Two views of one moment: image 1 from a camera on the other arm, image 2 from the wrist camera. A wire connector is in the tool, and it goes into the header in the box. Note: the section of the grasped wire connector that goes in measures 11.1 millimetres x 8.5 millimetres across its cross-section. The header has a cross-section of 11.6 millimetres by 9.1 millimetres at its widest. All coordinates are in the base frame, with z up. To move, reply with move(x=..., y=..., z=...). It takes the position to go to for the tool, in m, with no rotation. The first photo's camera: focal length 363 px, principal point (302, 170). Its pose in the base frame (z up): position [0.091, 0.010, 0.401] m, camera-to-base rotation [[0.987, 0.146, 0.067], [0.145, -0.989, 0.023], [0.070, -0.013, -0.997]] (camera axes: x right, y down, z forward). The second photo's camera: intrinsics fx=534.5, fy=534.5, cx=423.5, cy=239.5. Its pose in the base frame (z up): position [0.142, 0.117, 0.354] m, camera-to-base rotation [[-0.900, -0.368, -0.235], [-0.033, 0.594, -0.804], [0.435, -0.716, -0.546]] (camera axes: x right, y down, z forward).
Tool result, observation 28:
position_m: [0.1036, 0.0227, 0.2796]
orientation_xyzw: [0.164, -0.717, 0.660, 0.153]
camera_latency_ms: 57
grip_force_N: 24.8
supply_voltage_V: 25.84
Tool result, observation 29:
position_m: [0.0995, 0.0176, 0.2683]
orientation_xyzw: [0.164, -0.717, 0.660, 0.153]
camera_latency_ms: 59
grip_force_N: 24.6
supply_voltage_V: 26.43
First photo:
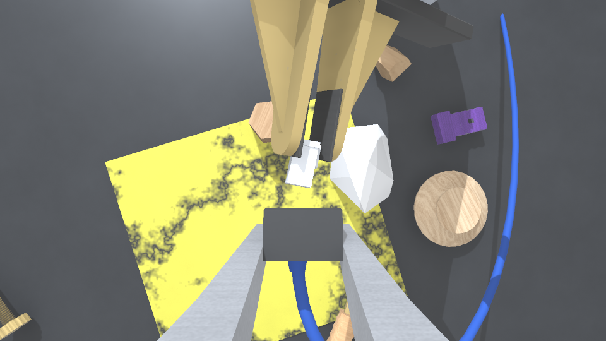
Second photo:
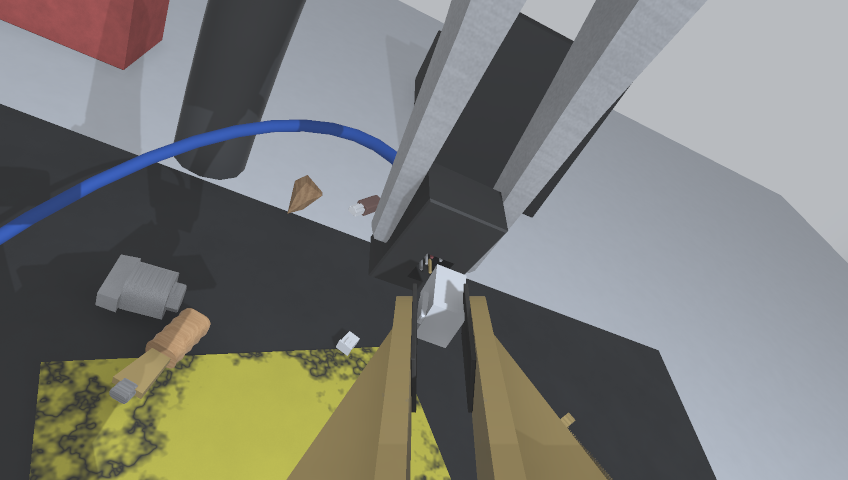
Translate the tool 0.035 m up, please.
move(x=0.0995, y=0.0176, z=0.3033)

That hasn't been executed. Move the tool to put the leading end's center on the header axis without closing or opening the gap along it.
move(x=0.1000, y=0.0168, z=0.2621)
